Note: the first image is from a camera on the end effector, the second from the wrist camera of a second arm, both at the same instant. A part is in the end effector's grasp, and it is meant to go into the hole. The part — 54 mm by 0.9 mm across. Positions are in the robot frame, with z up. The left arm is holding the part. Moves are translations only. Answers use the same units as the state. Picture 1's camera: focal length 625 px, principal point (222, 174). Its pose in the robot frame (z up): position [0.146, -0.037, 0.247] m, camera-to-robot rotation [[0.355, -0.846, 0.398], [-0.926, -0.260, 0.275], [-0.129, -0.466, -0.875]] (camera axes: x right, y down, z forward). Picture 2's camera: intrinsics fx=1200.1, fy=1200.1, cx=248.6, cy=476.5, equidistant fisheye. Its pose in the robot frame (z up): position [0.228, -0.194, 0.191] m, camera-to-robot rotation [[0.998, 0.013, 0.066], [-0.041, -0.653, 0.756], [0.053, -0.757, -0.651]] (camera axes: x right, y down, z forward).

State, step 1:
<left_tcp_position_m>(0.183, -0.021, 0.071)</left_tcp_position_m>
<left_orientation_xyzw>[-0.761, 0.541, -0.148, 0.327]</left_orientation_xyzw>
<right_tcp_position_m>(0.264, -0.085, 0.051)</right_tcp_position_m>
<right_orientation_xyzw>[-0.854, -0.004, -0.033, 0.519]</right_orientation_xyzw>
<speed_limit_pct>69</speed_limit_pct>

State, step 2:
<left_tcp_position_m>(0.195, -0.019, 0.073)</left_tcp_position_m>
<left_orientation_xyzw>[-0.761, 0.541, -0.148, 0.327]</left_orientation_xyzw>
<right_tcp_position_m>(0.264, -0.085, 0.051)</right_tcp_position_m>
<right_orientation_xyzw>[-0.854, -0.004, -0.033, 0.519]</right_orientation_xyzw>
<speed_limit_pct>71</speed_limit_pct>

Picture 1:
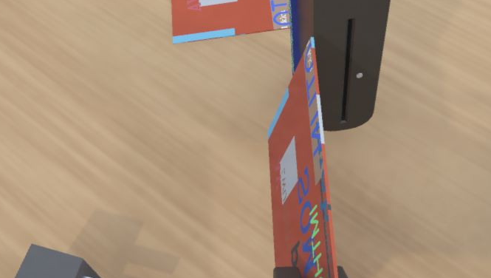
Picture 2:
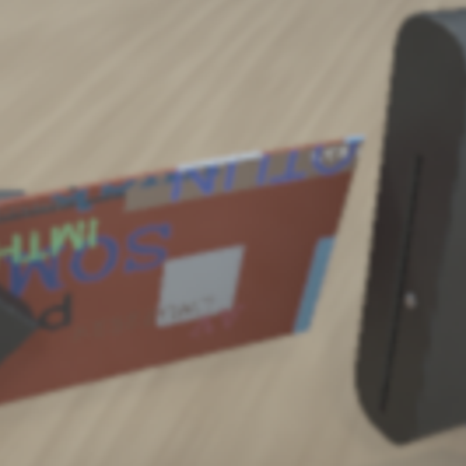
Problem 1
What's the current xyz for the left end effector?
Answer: (0.195, -0.019, 0.073)
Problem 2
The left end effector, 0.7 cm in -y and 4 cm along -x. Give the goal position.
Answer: (0.155, -0.026, 0.073)
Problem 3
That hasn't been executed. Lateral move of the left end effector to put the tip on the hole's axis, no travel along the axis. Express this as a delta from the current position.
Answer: (0.009, -0.018, 0.000)
